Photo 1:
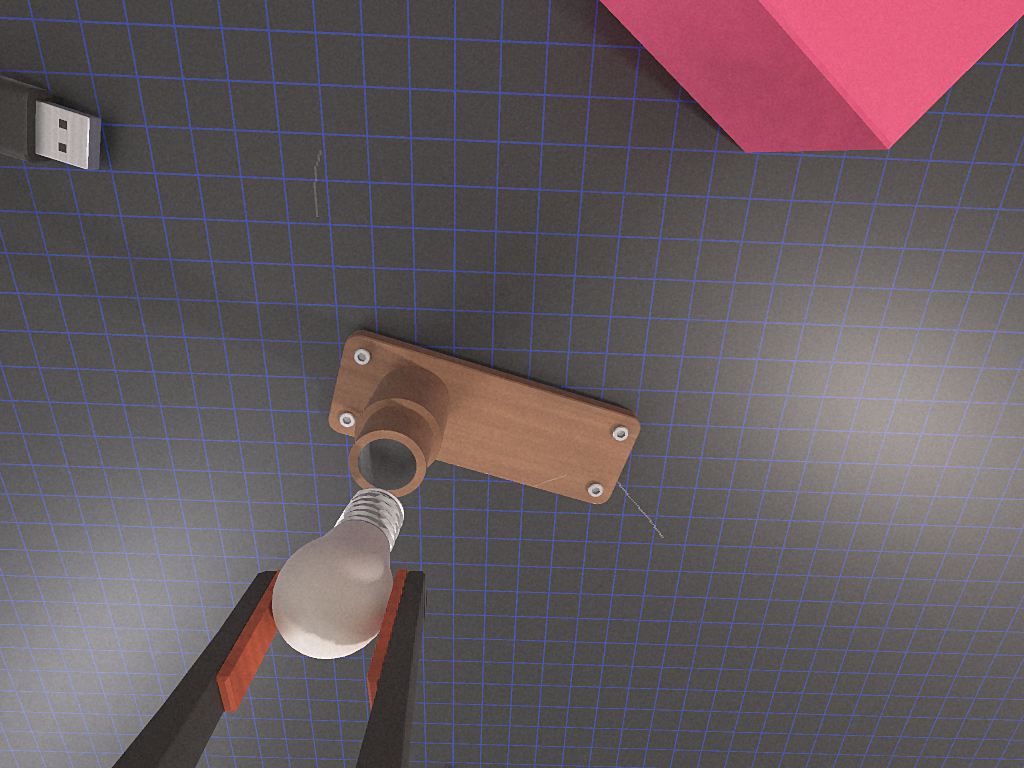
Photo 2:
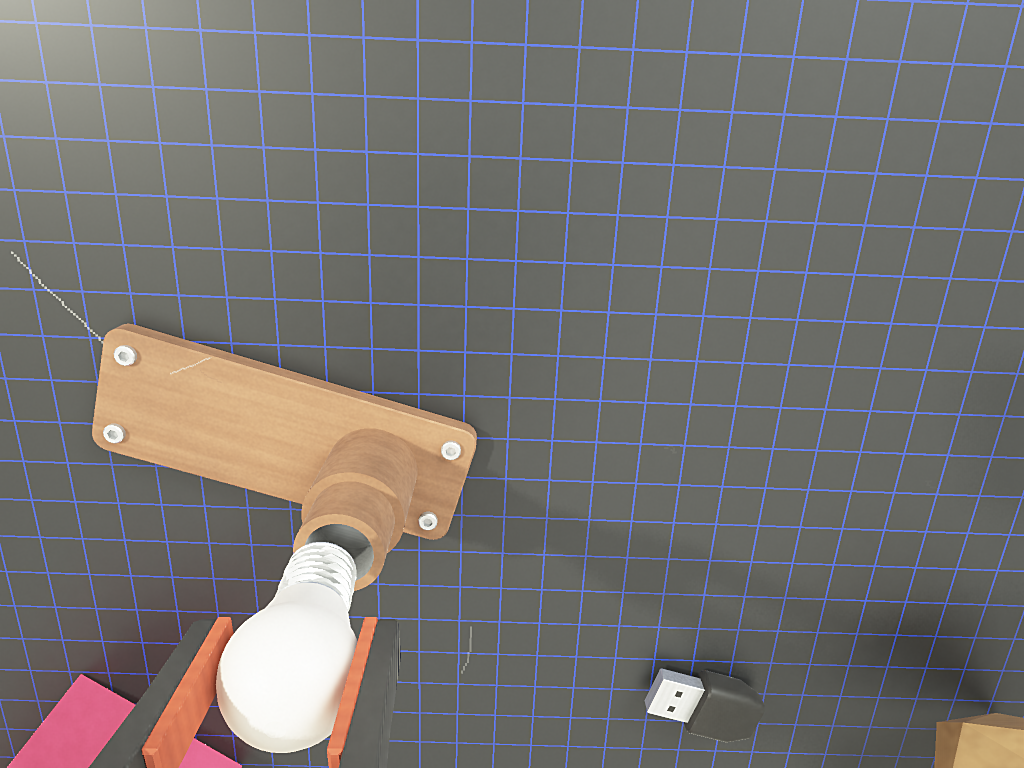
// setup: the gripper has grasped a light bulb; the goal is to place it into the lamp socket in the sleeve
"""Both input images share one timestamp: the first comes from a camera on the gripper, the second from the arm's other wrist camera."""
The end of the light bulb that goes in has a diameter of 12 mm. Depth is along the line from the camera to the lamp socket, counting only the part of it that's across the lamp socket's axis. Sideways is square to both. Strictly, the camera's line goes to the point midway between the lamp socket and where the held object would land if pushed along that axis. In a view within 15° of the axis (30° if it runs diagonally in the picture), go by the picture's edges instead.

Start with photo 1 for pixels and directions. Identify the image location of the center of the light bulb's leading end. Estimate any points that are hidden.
(377, 510)
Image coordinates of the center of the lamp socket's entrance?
(387, 464)
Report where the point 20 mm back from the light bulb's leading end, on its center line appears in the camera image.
(344, 575)
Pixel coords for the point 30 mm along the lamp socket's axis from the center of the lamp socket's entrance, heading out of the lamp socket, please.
(352, 551)
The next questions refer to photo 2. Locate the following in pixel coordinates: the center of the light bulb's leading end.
(322, 569)
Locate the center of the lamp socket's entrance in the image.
(338, 554)
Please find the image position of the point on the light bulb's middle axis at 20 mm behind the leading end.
(298, 650)
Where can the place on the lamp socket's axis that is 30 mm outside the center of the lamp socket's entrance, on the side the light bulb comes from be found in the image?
(293, 668)
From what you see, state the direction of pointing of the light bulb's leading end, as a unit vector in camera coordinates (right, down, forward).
[-0.07, -0.35, 0.93]
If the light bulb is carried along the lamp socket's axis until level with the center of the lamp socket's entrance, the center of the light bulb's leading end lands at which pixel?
(337, 534)
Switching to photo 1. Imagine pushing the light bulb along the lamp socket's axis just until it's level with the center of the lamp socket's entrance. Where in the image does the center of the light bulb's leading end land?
(388, 481)
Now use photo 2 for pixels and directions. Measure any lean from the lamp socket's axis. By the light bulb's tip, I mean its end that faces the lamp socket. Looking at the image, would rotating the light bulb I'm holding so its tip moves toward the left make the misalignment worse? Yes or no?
Yes
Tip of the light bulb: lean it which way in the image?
Right
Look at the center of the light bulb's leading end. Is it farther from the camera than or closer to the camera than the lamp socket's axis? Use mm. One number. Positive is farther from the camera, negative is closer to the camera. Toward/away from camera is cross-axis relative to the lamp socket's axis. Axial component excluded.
-4.0
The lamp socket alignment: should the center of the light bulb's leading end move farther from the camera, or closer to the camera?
Farther
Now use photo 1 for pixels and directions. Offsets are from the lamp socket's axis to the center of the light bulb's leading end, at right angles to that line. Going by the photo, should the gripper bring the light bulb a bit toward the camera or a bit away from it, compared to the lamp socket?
A bit toward the camera, 4.0 mm.
